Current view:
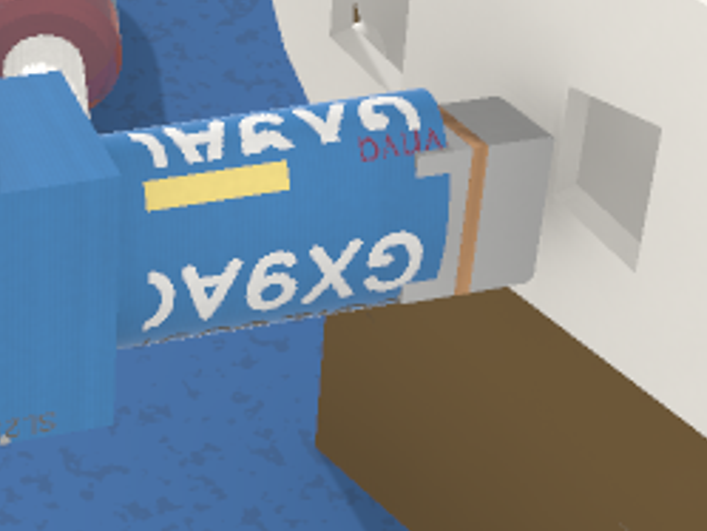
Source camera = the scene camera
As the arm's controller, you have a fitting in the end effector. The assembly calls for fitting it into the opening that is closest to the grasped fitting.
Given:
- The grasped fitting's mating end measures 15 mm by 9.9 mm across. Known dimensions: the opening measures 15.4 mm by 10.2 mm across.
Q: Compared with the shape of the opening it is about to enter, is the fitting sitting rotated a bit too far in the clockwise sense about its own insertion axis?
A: No
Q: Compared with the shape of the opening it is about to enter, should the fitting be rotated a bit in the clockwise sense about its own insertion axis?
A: Yes
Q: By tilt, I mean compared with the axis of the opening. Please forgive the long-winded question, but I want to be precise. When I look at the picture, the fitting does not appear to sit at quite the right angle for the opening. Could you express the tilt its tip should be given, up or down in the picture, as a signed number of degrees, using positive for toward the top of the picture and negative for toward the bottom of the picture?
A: +16.0°
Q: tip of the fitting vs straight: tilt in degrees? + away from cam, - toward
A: -10.3°
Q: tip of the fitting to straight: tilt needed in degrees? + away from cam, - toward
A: +10.3°
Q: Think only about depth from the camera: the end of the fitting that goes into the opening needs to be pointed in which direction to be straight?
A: Away from the camera
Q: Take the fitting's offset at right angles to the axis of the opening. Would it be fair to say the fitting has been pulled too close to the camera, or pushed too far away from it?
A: pushed
